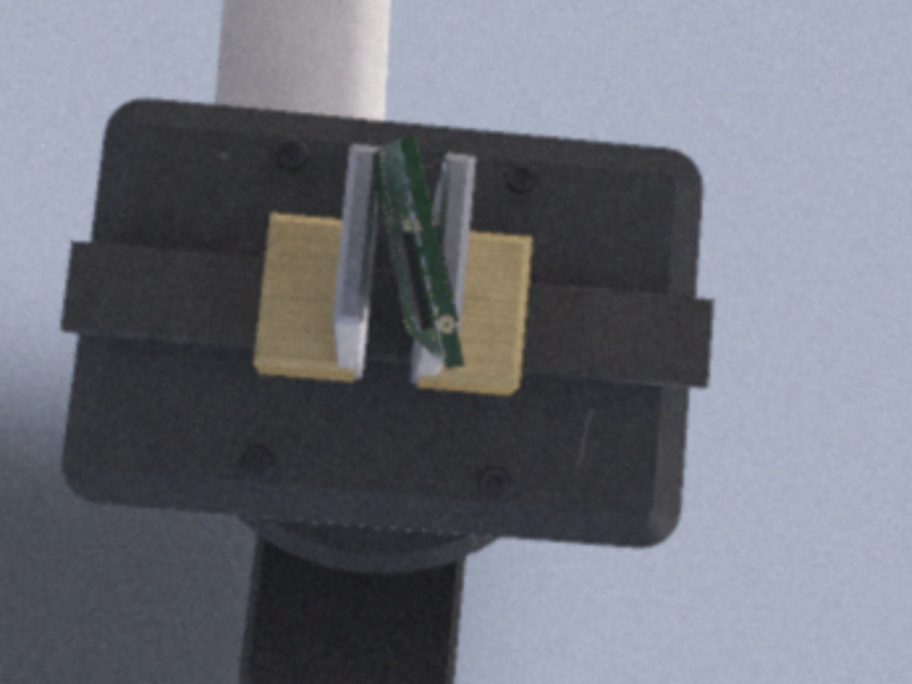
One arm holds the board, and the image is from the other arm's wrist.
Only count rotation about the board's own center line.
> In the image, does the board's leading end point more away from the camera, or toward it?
toward
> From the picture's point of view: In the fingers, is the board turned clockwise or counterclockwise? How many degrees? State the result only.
counterclockwise, 17.7°
